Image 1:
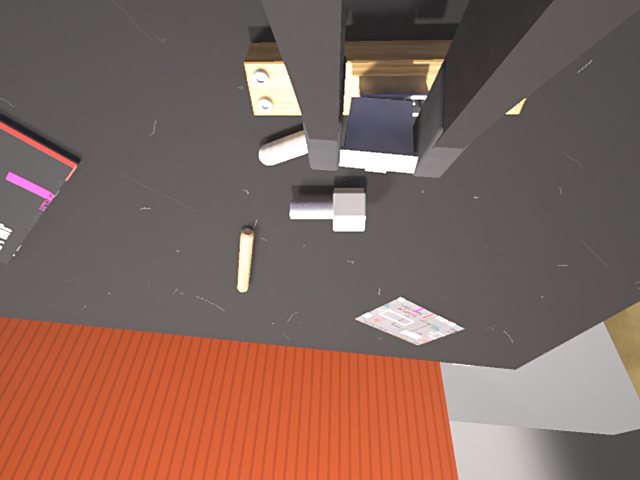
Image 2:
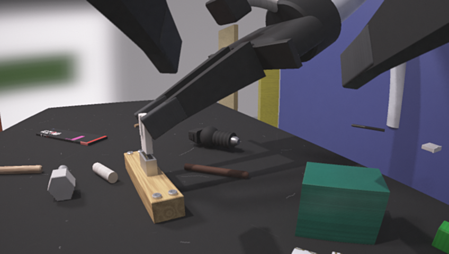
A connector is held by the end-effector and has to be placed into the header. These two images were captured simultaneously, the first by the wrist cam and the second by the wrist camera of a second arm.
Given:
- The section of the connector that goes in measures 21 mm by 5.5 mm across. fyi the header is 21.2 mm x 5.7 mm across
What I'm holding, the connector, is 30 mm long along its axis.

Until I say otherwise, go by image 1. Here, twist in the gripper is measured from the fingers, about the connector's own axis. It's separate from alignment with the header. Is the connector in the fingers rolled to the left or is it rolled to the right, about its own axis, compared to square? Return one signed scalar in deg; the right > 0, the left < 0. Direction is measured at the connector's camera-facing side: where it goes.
0
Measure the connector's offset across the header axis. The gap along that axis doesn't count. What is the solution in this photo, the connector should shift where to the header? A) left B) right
B
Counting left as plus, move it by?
-4 mm
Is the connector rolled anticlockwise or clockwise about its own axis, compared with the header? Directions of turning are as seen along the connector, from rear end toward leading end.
clockwise
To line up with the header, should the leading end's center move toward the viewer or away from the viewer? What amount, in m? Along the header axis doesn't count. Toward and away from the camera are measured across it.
0.002 m away
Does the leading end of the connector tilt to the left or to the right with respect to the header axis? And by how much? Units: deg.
5° right
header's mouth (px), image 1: (393, 106)
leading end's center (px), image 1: (380, 105)
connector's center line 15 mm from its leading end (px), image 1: (379, 131)
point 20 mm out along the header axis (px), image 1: (398, 141)
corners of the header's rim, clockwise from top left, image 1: (363, 99), (425, 98), (421, 113), (362, 113)
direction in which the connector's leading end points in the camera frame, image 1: [0.13, -0.78, 0.61]
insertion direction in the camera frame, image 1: [0.04, -0.79, 0.61]
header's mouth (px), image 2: (147, 155)
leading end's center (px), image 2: (147, 151)
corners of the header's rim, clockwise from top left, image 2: (140, 151), (147, 150), (154, 158), (146, 160)
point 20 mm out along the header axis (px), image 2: (145, 130)
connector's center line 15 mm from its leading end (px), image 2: (145, 133)
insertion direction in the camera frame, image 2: [0.00, 0.98, 0.22]
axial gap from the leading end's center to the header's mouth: 0.002 m
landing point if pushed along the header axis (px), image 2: (147, 153)
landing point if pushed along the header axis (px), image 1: (380, 102)
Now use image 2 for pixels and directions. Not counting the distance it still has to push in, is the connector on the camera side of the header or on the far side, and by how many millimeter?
On the far side, 5 mm.
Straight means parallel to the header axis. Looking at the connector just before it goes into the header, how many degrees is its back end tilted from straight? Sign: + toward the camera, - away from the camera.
-5°
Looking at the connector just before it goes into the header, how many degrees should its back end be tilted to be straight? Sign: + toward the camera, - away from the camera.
+5°
